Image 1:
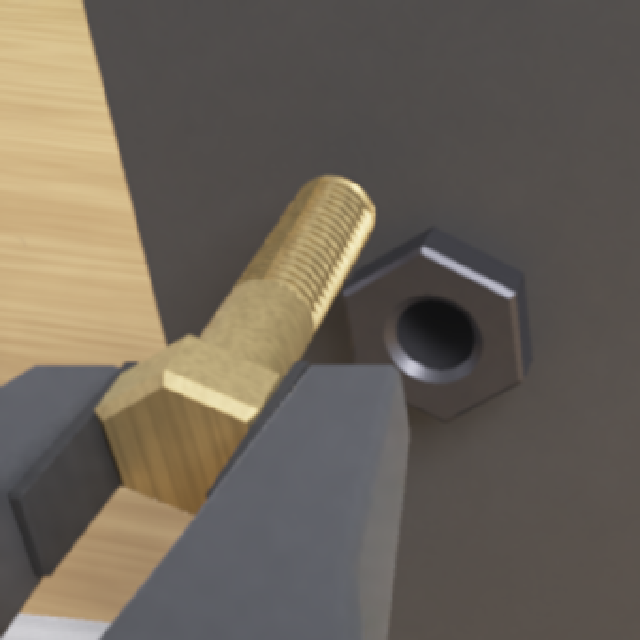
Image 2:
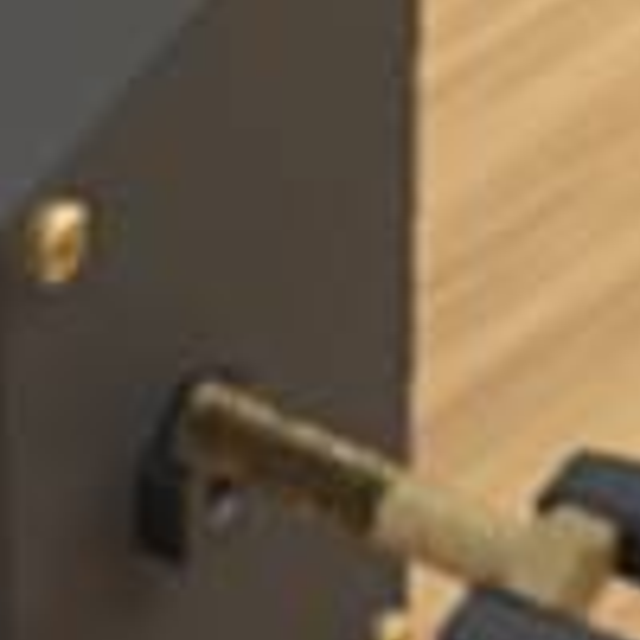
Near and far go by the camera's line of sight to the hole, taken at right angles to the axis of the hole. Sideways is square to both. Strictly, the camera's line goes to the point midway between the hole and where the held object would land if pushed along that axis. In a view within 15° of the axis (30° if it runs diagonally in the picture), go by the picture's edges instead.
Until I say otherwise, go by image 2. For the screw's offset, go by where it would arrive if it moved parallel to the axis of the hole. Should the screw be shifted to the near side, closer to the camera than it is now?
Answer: No

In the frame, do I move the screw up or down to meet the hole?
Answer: down

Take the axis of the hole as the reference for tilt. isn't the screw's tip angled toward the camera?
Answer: yes

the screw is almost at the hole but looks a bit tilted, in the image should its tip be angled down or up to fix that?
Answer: its tip should be angled down.
